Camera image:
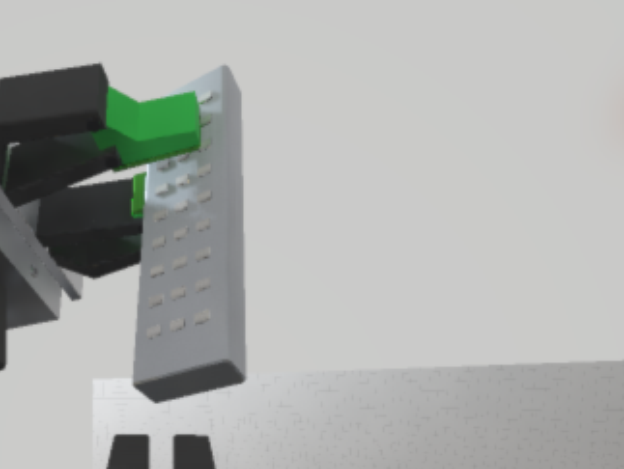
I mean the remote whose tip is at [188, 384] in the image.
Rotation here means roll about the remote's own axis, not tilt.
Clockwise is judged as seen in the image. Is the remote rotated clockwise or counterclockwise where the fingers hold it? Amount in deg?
Counterclockwise, 12.4°

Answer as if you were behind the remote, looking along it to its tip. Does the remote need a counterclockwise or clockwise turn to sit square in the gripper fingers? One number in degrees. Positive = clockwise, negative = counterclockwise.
-12.4
